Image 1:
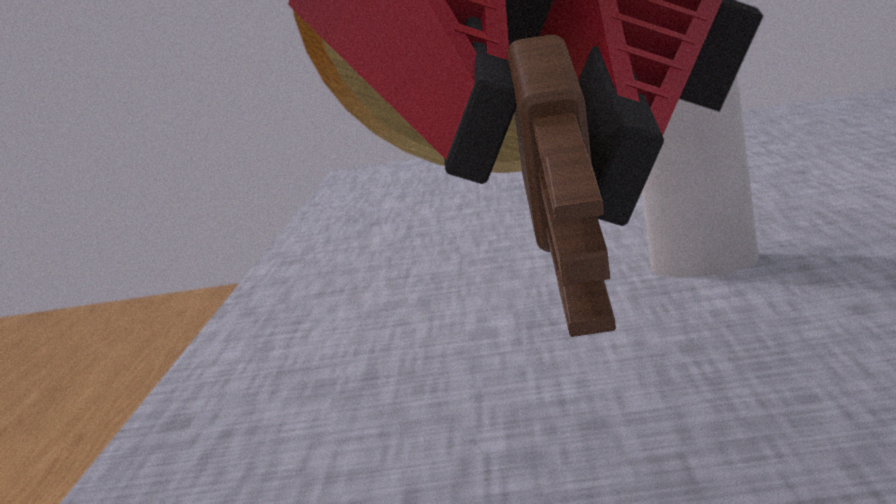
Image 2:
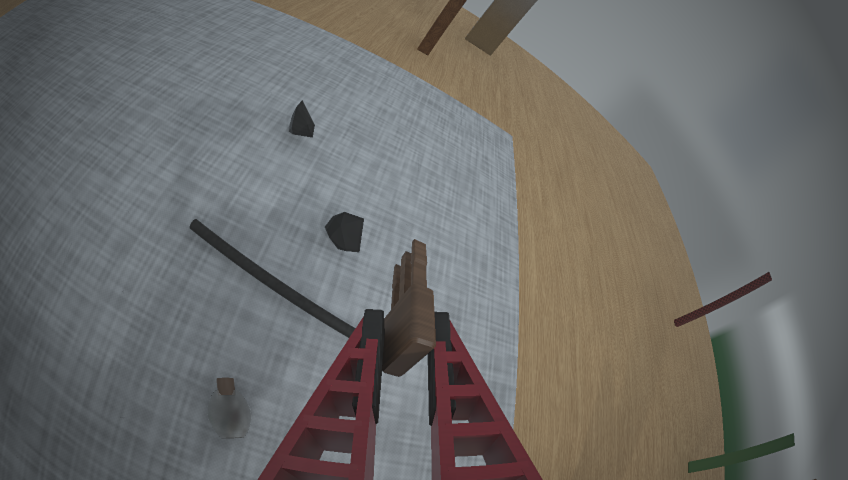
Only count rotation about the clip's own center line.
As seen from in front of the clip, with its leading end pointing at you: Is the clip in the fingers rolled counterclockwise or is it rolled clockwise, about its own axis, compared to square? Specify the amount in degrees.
counterclockwise, 27°
